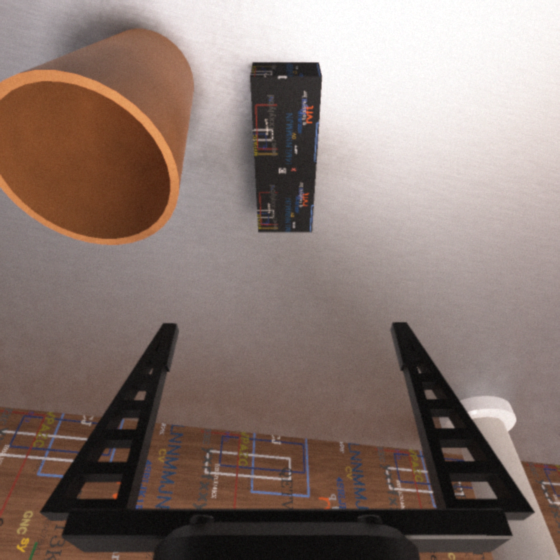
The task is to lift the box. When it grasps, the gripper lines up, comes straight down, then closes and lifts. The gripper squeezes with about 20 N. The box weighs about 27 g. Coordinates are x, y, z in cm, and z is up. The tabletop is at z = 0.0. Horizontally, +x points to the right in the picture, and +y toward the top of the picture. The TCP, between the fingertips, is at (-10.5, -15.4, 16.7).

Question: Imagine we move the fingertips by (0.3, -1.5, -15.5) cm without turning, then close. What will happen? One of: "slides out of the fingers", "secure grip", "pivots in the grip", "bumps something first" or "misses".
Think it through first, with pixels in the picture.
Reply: Open fingertips: (231, 155) and (344, 154)
Their height above the table: 1.2 cm
Way in: clear.
The fingers overlap it by 1.4 cm from their tips.
Width at the pads: 3.8 cm
Once gripped, the pads press on it head-on.
Weight: about 27 g
Center of mass: (285, 156), 0.0 cm horizontally from the middle of where it's gripped
The pads can hold that.
Answer: secure grip
